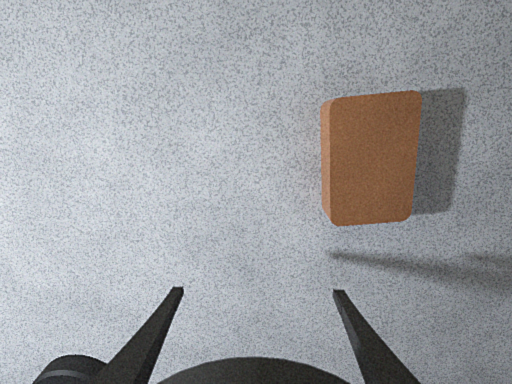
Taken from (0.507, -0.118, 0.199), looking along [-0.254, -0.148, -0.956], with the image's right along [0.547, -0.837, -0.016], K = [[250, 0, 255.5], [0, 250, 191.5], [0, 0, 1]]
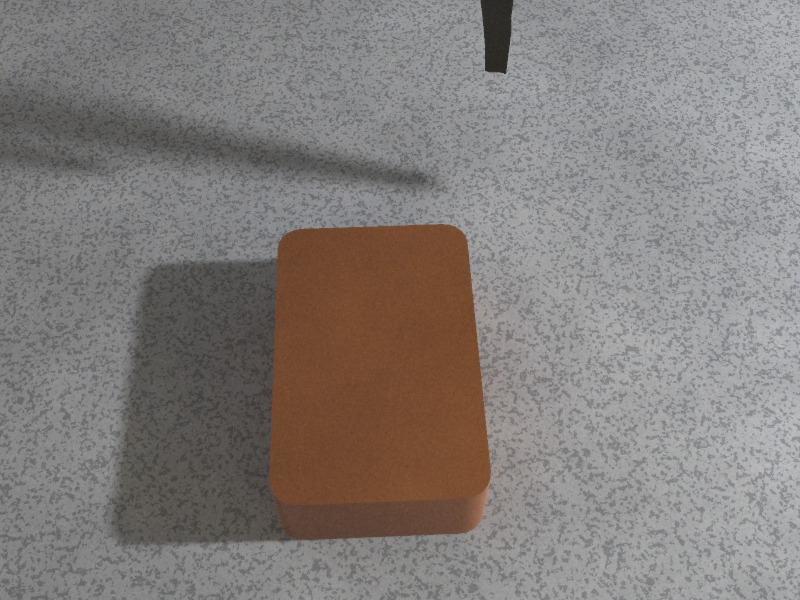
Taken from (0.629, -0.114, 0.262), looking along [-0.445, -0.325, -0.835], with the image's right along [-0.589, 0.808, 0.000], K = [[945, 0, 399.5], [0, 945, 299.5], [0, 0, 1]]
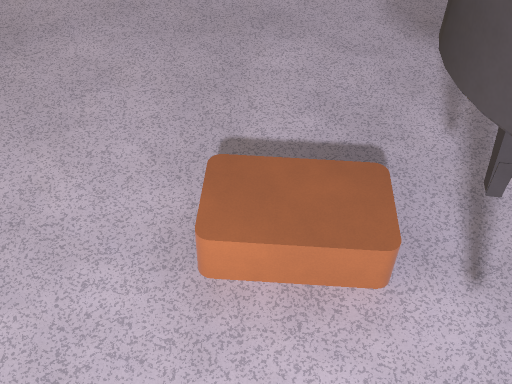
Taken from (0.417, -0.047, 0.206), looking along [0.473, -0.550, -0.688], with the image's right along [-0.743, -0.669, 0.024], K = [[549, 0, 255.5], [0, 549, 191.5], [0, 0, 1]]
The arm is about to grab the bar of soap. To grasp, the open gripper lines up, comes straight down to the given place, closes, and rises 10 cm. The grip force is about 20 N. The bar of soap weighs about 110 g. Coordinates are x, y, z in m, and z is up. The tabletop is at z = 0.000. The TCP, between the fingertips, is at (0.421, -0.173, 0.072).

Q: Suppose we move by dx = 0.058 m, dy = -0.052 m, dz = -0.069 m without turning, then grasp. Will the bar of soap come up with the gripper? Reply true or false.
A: false

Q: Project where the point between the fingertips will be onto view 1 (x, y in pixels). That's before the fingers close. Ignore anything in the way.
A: (348, 217)
